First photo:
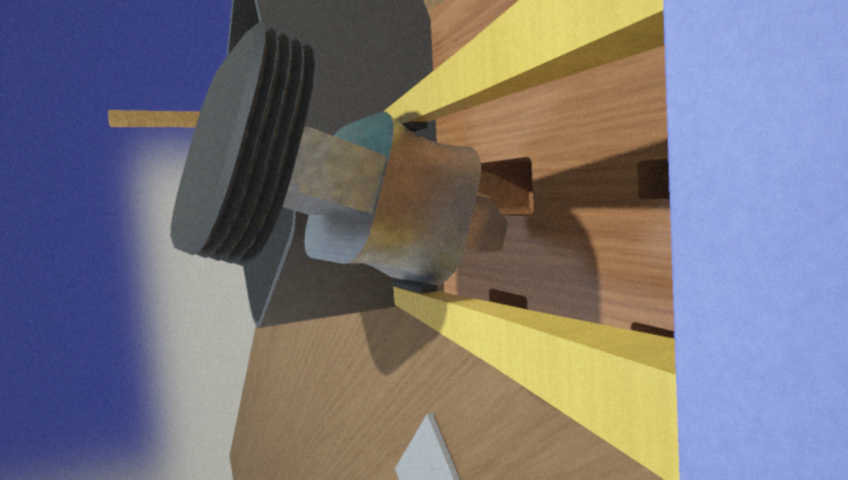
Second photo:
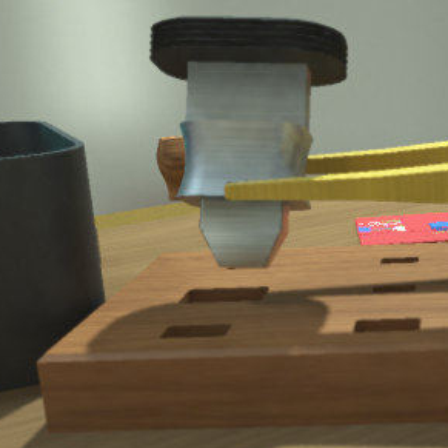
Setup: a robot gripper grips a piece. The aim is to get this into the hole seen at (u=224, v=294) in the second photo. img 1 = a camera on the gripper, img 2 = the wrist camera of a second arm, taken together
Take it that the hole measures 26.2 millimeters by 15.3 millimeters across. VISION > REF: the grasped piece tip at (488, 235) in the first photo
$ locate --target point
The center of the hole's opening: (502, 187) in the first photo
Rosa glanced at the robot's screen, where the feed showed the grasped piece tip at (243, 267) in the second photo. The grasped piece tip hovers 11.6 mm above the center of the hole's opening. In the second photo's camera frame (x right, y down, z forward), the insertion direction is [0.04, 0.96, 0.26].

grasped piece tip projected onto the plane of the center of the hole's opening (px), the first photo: (525, 231)
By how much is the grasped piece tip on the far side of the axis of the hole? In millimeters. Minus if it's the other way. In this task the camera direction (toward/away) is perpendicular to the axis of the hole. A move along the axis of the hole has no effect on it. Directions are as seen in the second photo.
-14
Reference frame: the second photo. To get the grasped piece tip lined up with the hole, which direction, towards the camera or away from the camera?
away
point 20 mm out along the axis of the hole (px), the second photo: (218, 232)
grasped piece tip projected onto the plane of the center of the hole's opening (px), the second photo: (247, 305)
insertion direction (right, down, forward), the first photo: [0.89, -0.09, 0.45]
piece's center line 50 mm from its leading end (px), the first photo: (302, 175)
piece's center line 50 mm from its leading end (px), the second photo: (249, 101)
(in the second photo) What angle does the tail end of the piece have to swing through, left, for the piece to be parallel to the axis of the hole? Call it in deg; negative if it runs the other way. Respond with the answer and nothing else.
+8
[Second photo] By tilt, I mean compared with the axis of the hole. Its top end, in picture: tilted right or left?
right
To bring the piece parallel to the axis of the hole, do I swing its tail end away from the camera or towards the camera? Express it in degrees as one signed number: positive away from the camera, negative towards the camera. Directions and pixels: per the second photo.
-18
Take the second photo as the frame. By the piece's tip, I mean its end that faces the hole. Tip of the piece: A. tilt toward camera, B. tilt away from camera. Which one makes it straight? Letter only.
B
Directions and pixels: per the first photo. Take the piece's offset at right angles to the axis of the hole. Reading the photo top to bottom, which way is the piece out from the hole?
Toward the bottom
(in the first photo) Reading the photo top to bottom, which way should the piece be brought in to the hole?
Toward the top
